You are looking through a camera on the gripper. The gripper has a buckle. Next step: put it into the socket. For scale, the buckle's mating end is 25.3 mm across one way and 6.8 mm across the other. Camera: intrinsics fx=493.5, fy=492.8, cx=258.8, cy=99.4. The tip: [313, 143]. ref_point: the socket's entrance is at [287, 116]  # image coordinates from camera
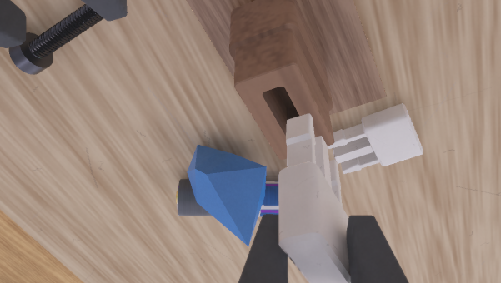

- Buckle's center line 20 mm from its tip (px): [317, 202]
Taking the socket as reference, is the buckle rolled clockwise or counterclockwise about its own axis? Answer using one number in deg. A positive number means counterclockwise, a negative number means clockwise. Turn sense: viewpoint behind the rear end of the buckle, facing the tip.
+2
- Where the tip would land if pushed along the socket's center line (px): [305, 87]
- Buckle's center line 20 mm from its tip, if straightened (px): [321, 201]
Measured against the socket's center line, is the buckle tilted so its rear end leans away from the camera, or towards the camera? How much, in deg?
1° away
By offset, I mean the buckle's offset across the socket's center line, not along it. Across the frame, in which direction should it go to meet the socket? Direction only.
left
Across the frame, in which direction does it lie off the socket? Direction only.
right
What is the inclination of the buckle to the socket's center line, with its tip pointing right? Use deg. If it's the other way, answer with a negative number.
+3
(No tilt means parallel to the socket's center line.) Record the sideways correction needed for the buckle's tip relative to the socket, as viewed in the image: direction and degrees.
Left, 3°
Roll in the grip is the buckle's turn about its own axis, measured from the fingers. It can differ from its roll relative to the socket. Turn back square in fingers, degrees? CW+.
+24°
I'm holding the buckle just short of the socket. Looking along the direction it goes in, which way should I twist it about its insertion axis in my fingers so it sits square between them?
Clockwise
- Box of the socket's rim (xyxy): [260, 85, 311, 144]
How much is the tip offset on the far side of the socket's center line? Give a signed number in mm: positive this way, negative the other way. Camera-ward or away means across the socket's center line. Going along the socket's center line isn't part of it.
-12
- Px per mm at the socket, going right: 3.0
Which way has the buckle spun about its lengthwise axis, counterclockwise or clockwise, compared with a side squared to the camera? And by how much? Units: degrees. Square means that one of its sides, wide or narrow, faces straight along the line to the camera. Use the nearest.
18° counterclockwise
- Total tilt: 3°
